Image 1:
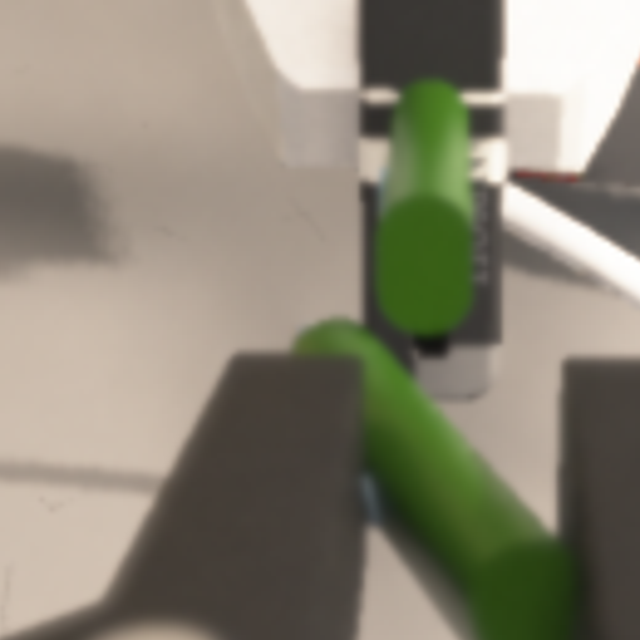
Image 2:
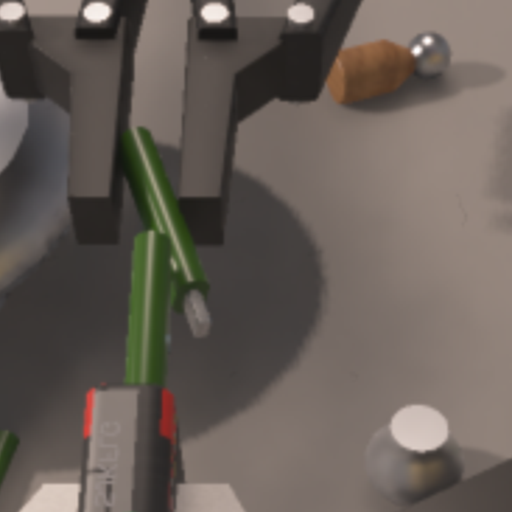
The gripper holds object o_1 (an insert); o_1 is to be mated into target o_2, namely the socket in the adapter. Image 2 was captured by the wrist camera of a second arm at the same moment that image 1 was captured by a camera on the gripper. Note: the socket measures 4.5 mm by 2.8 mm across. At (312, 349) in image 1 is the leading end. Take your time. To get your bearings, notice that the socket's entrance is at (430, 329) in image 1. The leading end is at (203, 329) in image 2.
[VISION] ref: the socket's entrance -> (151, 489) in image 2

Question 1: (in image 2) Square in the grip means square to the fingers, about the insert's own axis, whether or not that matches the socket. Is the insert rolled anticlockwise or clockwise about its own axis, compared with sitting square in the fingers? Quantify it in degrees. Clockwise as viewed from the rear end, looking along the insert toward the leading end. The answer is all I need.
13 deg anticlockwise

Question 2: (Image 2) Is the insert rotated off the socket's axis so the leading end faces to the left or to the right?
Right

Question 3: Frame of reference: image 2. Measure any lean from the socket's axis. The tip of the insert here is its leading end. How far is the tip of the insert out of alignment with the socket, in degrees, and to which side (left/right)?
19 degrees, right

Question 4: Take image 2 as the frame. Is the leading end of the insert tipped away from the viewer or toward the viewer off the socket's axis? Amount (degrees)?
2 deg toward

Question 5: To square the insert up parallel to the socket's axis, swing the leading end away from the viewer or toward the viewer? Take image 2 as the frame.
Away

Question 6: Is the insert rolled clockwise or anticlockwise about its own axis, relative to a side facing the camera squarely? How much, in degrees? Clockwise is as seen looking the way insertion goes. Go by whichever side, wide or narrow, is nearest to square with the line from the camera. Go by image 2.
Can't tell exactly from this view: somewhere between 16 deg clockwise and 35 deg anticlockwise. A closer look or another angle would help.

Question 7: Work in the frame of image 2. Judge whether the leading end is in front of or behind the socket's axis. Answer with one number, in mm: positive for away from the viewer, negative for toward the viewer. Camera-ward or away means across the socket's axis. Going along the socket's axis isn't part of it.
-7.2
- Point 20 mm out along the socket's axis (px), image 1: (427, 423)
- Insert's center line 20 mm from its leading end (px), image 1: (405, 465)
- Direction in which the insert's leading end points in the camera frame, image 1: [-0.36, -0.41, 0.84]
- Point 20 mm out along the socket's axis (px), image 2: (157, 372)
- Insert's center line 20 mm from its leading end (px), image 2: (166, 231)
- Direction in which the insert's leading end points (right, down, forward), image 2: [0.32, 0.82, -0.47]
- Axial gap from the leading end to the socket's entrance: 23.8 mm
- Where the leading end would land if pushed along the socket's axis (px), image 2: (199, 470)
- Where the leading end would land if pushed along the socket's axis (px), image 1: (333, 246)

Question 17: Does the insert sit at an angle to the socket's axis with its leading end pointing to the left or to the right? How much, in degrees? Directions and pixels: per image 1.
19 deg left
